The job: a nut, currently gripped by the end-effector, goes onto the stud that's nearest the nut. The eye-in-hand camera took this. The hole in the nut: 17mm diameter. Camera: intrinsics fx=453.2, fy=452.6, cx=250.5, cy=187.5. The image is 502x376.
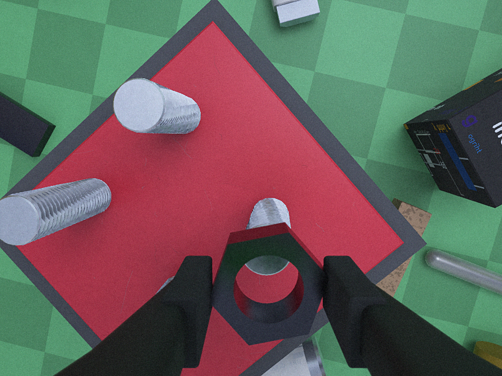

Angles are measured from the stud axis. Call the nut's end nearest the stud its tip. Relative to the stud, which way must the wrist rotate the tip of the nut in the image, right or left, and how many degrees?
Right, 4 degrees
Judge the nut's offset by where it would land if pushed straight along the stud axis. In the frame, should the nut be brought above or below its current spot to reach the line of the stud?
Above
